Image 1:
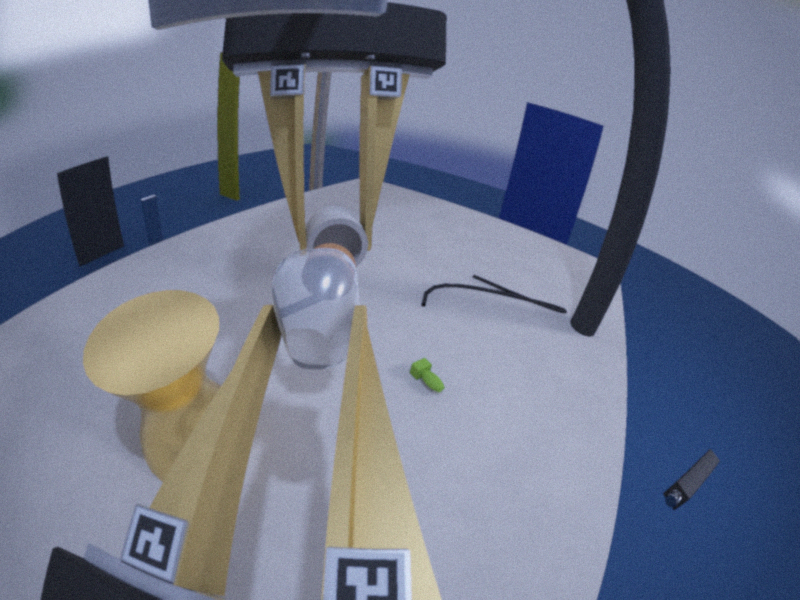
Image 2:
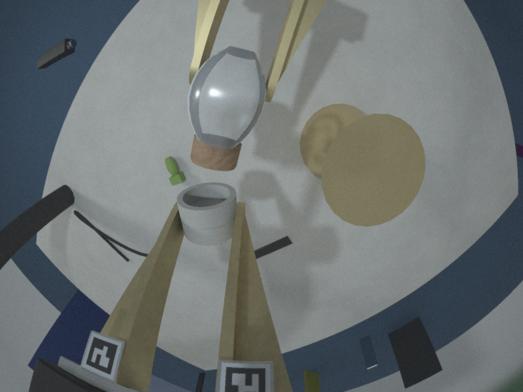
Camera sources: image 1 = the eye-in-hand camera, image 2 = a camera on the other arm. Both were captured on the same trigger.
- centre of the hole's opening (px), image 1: (337, 247)
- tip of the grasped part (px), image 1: (331, 264)
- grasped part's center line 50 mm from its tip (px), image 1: (312, 334)
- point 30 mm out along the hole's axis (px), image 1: (346, 273)
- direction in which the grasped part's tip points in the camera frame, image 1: [-0.02, -0.62, 0.79]
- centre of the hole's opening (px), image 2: (206, 194)
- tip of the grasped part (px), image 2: (213, 162)
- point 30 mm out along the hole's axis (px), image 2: (200, 142)
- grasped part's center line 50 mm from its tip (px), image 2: (236, 68)
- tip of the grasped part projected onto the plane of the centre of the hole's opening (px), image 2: (216, 194)
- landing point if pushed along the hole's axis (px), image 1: (327, 249)

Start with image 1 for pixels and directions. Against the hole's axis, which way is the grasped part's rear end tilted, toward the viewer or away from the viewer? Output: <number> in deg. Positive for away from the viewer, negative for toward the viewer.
1.1

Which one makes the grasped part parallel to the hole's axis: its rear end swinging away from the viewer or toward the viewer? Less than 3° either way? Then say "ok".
ok

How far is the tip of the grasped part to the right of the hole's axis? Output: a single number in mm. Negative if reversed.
-6

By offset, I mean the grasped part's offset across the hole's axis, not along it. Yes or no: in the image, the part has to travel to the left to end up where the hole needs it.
No

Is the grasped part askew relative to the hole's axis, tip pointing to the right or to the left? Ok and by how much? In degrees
right, 16.6°

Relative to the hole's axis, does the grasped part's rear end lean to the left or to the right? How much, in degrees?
left, 16.6°

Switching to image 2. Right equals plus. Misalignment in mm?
6 mm

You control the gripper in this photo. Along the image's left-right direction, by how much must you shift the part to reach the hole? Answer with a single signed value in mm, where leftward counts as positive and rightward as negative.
+6 mm
